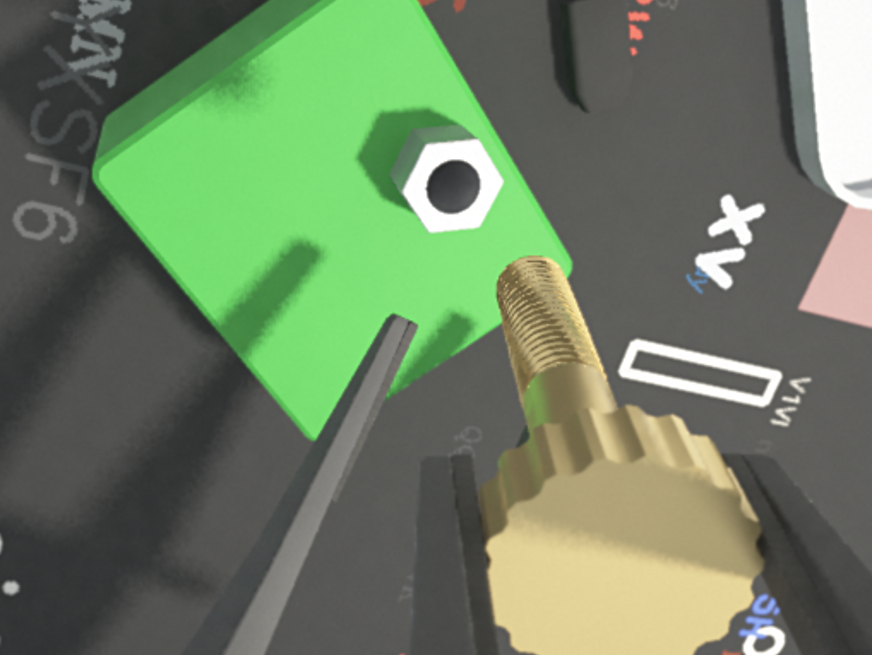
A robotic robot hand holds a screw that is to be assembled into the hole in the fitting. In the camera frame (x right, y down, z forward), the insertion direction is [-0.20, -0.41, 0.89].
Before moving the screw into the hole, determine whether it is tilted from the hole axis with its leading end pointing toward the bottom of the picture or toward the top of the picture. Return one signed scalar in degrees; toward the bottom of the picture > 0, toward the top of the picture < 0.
-2.4

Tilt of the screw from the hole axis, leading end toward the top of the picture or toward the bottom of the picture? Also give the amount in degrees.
2.4° up

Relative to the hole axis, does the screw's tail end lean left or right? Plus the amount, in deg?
10.8° left

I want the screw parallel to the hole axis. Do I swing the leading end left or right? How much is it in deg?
10.8° left

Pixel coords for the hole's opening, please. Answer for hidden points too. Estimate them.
(453, 187)

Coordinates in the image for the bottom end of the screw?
(530, 287)

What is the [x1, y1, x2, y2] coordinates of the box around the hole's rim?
[425, 158, 481, 215]

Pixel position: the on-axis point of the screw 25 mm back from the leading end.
(553, 359)

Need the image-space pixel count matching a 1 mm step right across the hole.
4.5

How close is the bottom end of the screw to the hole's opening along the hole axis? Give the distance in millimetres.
58.2 mm

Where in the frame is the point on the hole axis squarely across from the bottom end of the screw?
(542, 285)

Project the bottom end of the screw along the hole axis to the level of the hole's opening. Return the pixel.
(444, 188)

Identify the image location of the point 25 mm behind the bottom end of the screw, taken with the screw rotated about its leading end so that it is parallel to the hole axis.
(586, 351)
